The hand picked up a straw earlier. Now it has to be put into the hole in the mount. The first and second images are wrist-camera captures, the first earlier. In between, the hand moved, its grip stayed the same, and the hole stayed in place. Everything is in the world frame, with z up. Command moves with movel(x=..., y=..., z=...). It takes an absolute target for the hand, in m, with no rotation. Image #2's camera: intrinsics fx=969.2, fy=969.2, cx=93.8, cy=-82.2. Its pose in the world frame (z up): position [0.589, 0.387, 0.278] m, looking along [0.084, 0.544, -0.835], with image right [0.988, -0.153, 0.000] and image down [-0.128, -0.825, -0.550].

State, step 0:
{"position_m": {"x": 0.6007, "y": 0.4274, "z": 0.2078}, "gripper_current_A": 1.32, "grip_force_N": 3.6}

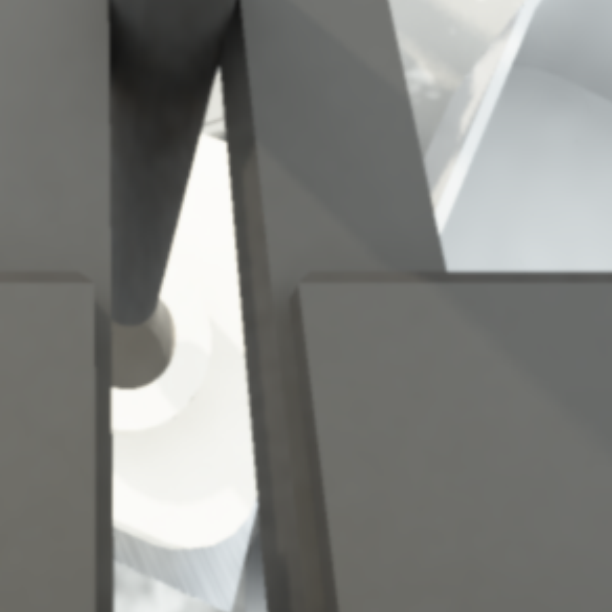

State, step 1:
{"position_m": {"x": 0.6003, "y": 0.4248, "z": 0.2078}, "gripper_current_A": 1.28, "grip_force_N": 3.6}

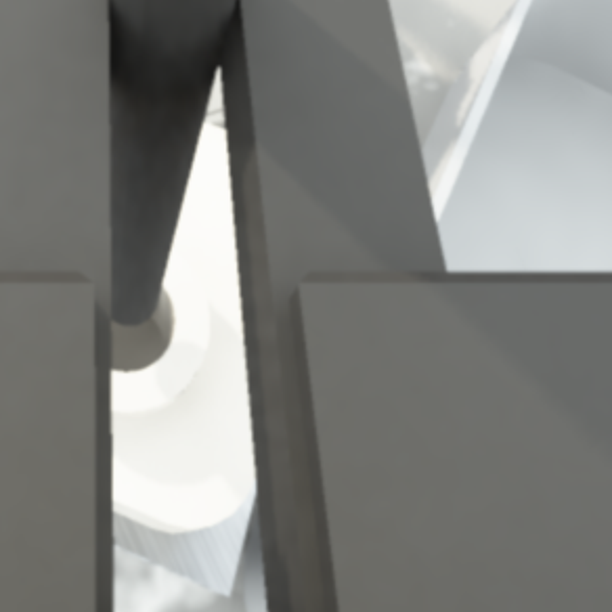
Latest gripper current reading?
1.28 A

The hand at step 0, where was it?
{"x": 0.6007, "y": 0.4274, "z": 0.2078}

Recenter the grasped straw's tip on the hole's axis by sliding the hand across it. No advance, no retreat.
movel(x=0.5997, y=0.4229, z=0.2078)
